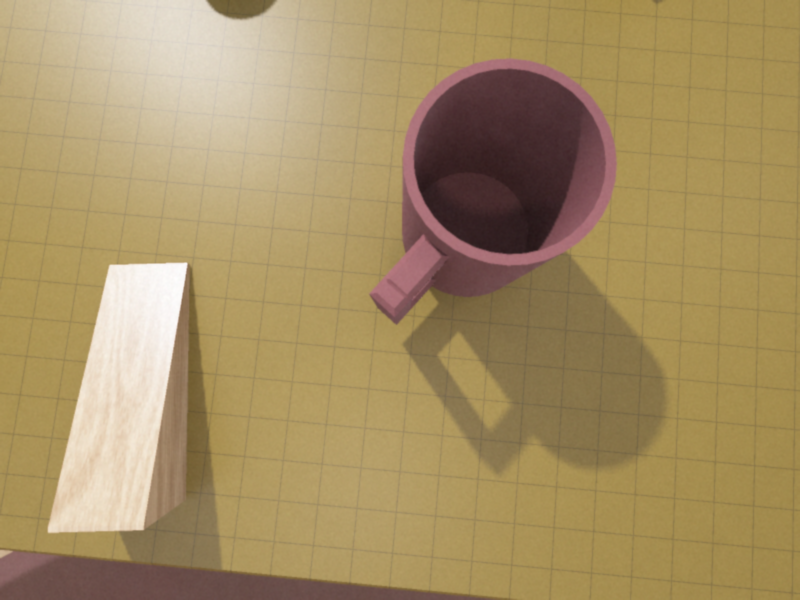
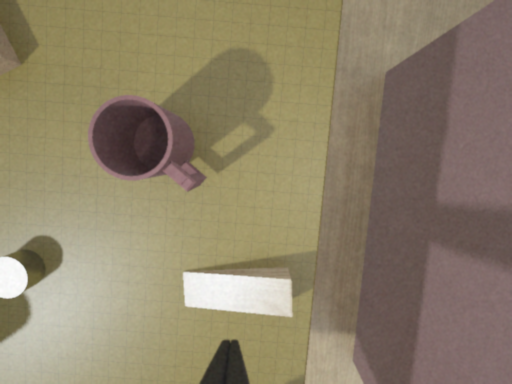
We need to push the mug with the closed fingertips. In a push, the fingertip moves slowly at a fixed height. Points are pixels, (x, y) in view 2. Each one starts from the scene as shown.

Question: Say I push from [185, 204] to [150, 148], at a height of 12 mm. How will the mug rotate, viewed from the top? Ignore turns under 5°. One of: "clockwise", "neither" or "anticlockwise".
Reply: clockwise

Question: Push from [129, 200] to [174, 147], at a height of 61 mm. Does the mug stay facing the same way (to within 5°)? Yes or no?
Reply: No

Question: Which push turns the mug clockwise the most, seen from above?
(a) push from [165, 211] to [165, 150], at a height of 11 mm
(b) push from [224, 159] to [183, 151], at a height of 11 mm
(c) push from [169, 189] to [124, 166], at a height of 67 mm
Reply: (c)
